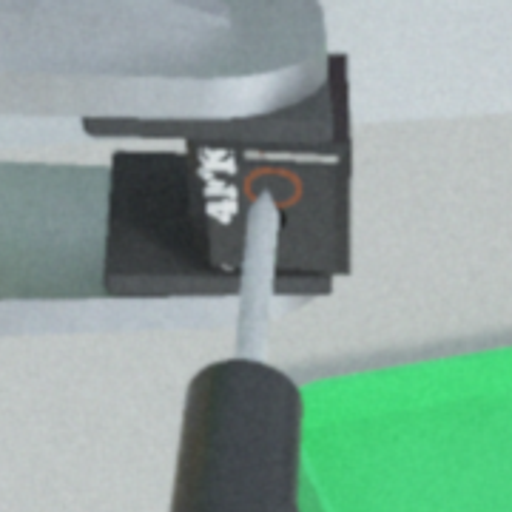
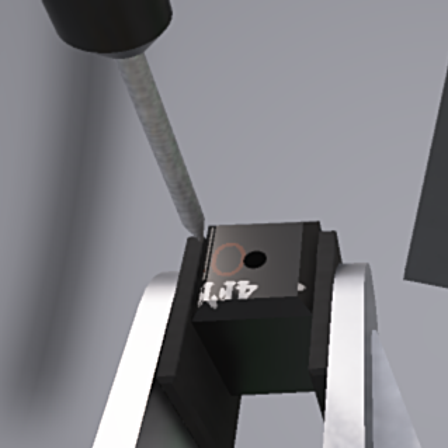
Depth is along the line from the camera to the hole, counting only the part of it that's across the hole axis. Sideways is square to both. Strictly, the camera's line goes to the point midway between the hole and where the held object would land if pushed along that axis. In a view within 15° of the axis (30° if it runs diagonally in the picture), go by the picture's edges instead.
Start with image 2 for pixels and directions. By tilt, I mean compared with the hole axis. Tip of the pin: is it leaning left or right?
Left.

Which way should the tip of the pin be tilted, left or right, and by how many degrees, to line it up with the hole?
Right, 2 degrees

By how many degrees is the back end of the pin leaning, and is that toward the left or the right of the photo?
2°, toward the right.

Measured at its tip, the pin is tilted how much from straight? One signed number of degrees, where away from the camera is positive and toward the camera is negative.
+4°

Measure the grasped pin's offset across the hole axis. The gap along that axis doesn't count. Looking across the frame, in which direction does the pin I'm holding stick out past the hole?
To the left.

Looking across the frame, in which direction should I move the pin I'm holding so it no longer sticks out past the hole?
To the right.
